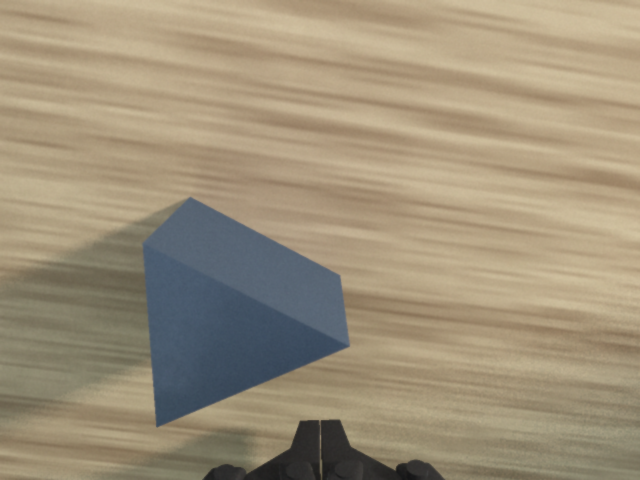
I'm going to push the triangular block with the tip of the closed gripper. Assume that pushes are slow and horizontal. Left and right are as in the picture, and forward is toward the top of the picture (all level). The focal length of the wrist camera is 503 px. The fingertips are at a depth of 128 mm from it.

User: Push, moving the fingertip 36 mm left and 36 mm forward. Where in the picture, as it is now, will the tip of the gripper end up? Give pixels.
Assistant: (166, 316)

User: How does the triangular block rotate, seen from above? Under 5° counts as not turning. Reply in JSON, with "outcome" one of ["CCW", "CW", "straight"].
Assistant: {"outcome": "CW"}
